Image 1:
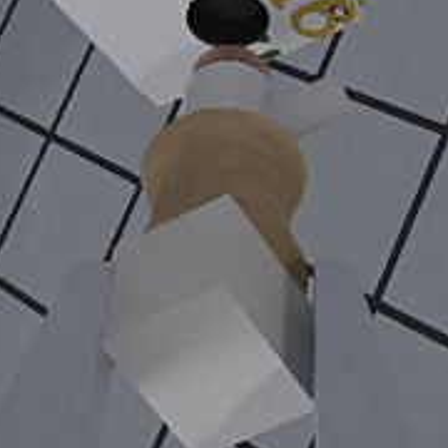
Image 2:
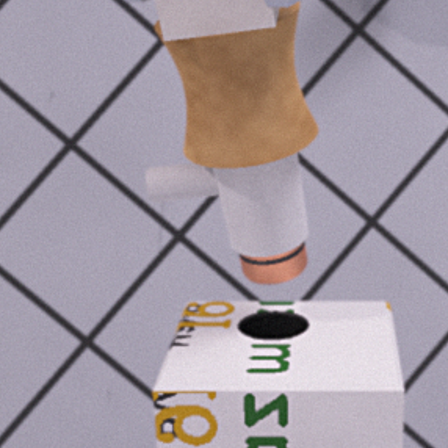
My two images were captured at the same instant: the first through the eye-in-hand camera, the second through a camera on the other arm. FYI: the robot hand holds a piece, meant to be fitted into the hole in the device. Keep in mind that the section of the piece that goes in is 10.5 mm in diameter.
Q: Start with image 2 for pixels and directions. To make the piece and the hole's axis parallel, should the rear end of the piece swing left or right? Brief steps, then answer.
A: Leading end at (275, 267)
30 mm back along its center line: (241, 88)
If it were straight, that would be at (271, 77)
The difference has a component of 29.5 px left
At about 6.93 px/mm, that's 29.5 / 6.93 = 4.3 mm
Its rear end leans asin(4.3 / 30) = 8° that way, so its leading end points right
Answer: Right
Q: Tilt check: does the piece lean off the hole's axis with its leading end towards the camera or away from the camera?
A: Away
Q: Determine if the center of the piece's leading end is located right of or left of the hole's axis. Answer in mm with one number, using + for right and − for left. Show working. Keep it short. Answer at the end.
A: Leading end at (275, 267), hole at (273, 325)
Gap along the axis ≈ 9.1 mm
Pushed straight in, it lands at (276, 319)
Its miss has a component of 3.2 px right
Scale that way ≈ 6.21 px/mm
Offset = 3.2 / 6.21 = 0.5 mm
Answer: +0.5
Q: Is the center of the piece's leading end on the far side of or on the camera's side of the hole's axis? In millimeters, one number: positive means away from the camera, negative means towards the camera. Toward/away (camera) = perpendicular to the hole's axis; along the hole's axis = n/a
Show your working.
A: Image 2: leading end at (275, 267), hole at (273, 325)
Image 1: leading end at (230, 76), hole at (227, 19)
Let g be the gap along the axis, d the offset away from image 2's camera, and s the offset to the right in image 2
s ≈ 0.5 mm
In image 2 it looks 9.1 mm out along the axis: 0.91 g + 0.42 d = 9.1
In image 1 it looks 1.0 mm across the axis (right is positive): 0.64 d - 0.77 s = 1.0
Solving: g = 9.0 mm, d = 2.2 mm
Answer: +2.2
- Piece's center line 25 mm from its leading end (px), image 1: (222, 190)
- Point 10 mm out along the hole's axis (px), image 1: (224, 70)
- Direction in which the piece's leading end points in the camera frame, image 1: [0.00, -0.46, 0.89]
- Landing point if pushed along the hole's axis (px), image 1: (234, 29)
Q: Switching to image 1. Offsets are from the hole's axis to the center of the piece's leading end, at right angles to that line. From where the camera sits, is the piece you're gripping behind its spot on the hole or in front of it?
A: Behind
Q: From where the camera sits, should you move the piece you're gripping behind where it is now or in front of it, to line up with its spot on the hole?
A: In front
